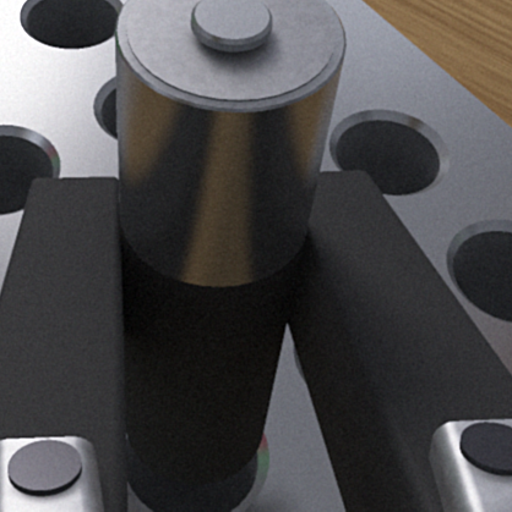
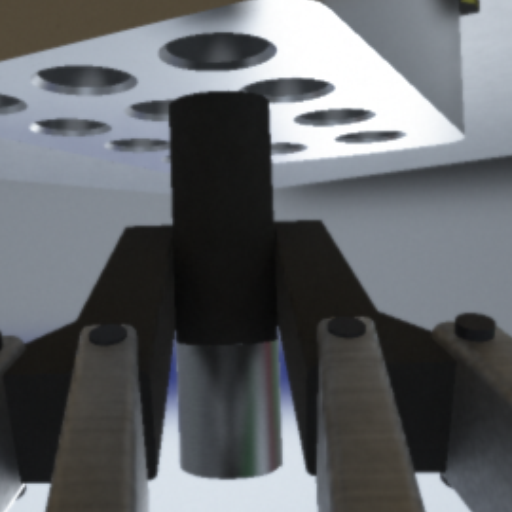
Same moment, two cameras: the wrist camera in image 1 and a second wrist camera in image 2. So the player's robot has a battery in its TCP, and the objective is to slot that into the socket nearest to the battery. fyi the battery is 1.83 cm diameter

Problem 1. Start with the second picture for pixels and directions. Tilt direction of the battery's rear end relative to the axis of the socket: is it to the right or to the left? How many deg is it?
right, 0.4°
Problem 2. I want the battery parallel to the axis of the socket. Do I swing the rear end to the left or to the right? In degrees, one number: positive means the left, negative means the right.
0.4
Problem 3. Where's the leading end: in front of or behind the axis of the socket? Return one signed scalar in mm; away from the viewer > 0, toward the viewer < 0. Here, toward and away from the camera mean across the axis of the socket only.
0
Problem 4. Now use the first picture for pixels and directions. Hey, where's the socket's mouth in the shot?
x=191, y=452
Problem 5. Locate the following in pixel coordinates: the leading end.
x=194, y=420
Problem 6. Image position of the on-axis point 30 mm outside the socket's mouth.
x=204, y=334
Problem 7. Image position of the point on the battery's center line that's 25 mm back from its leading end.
x=204, y=313
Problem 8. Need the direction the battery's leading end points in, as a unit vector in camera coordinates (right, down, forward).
[-0.03, 0.64, 0.77]
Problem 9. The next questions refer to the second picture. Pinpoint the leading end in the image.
x=218, y=102
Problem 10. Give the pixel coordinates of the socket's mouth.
x=217, y=53
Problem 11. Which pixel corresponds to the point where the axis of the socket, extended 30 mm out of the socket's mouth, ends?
x=222, y=218
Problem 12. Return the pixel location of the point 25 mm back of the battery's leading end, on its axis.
x=223, y=240
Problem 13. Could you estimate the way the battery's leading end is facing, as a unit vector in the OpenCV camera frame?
[-0.03, -1.00, 0.04]
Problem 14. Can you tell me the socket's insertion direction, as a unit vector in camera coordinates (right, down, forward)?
[-0.03, -1.00, 0.04]
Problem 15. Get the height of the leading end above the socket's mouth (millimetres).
9 mm
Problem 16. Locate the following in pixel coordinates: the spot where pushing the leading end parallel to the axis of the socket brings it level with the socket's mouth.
x=217, y=54
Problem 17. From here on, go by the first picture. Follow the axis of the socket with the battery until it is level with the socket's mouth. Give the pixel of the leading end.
x=191, y=451
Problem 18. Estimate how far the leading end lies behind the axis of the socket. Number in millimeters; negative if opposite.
0
